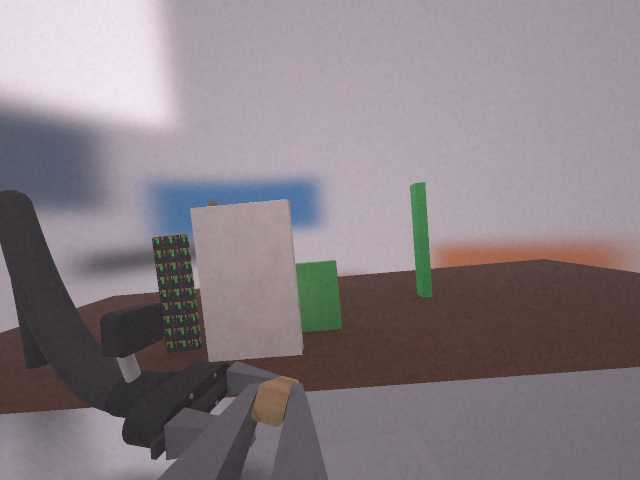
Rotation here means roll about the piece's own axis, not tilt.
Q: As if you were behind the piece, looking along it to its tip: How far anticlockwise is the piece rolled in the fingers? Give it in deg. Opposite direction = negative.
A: -12.3

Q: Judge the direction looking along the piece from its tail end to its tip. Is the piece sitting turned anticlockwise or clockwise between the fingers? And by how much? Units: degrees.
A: 12.3° clockwise
